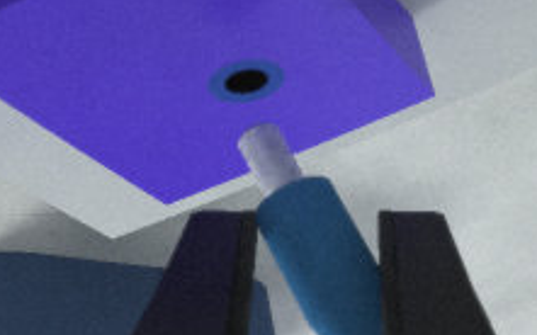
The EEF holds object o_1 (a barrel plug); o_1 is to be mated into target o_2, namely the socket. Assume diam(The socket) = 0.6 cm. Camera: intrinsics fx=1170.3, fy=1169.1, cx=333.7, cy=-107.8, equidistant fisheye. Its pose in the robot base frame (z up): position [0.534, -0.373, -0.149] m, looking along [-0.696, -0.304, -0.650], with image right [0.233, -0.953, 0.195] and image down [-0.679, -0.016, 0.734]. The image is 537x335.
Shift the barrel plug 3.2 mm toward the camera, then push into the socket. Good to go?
No. That move goes the wrong way. Tilt the barrel plug's rear end 15° left, pivoting on its tip. Shift the barrel plug 3.2 mm away from the camera. Then push it straight in.

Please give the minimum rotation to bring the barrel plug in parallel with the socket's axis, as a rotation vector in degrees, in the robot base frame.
[-15, -4, 0]

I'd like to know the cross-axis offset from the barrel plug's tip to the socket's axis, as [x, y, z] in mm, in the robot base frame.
[-3.1, -0.9, 0.0]

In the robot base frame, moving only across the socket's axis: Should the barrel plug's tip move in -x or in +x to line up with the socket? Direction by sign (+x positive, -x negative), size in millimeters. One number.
-3.1

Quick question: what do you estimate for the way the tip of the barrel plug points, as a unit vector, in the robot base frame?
[-0.07, 0.25, -0.97]

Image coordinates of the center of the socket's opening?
x=246, y=81

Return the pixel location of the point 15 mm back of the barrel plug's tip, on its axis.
x=307, y=227

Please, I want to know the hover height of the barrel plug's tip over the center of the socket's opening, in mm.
9.7

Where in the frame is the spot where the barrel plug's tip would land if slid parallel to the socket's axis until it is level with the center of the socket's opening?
x=243, y=68
